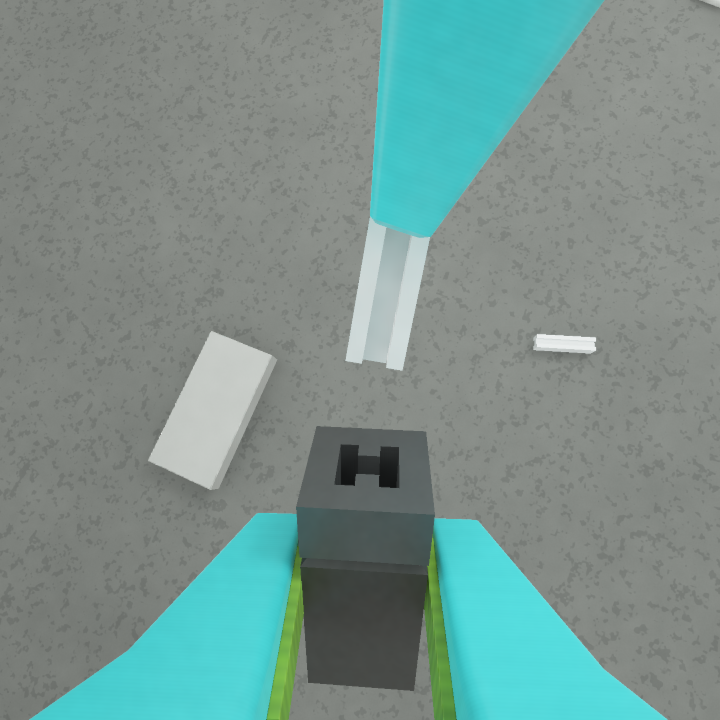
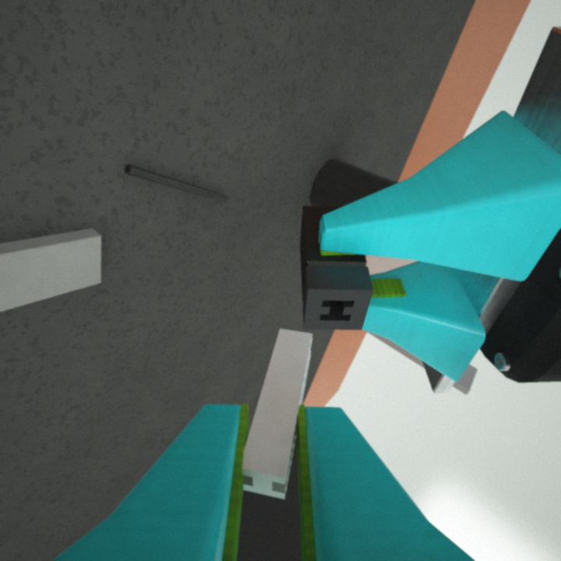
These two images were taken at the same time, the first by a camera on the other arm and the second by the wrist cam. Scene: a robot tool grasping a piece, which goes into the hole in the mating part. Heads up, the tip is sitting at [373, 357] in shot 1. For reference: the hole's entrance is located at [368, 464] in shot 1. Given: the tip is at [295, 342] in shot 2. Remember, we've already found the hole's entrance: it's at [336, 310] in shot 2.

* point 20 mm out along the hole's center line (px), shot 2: [346, 383]
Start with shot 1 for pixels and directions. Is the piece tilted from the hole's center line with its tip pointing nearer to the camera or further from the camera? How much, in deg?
nearer, 11 degrees
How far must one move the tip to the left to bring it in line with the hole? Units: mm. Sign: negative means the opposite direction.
0
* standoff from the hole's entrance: 10 mm
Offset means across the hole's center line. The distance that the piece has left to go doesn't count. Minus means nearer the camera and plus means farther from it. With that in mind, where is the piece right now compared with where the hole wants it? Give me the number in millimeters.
+11 mm
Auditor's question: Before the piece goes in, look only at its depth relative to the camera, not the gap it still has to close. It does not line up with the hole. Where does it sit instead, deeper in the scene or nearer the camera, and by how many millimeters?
Deeper in the scene, 11 mm
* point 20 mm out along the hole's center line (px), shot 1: [372, 317]
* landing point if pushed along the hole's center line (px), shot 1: [372, 417]
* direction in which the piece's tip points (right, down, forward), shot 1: [-0.17, 0.95, 0.28]
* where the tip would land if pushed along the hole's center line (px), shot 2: [294, 310]
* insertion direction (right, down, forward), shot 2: [0.01, -0.71, 0.70]
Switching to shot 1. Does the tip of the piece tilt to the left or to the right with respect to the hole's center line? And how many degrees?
left, 9 degrees
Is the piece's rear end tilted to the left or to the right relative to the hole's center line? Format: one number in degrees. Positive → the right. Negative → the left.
9
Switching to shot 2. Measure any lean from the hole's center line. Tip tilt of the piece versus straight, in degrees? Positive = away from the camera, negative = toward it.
+10°
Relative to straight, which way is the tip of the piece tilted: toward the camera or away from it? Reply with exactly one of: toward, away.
away
